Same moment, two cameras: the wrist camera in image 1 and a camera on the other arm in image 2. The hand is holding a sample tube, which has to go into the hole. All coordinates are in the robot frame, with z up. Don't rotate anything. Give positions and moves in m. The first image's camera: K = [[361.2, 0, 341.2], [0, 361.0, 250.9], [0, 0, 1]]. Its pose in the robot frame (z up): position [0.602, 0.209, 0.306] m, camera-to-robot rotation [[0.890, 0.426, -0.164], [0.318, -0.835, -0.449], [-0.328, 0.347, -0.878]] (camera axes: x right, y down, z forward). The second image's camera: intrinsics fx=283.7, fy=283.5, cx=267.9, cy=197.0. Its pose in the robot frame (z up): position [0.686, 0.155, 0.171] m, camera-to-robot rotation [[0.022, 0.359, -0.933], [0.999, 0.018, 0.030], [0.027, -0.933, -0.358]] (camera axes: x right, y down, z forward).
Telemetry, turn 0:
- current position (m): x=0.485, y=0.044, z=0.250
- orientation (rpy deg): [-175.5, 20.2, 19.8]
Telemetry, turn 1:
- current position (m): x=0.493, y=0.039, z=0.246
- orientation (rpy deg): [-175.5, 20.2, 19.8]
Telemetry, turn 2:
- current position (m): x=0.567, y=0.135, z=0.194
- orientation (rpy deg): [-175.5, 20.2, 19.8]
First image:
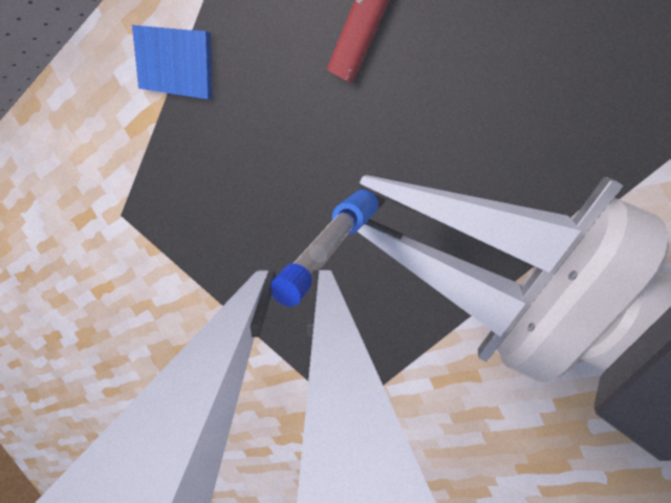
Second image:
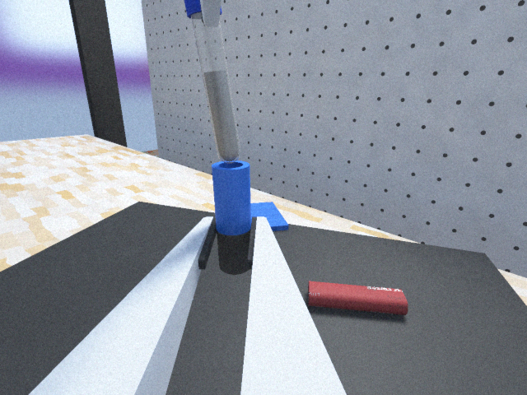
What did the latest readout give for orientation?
[-175.5, 20.2, 19.8]
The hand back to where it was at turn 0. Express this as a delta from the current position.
x=-0.082, y=-0.091, z=0.056
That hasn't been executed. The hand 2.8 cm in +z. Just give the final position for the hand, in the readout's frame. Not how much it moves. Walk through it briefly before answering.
Now at x=0.567, y=0.135, z=0.194
Move by x=0.000, y=0.000, z=0.028
x: 0.567 + 0.000 = 0.567
y: 0.135 + 0.000 = 0.135
z: 0.194 + 0.028 = 0.222
Final answer: x=0.567, y=0.135, z=0.222
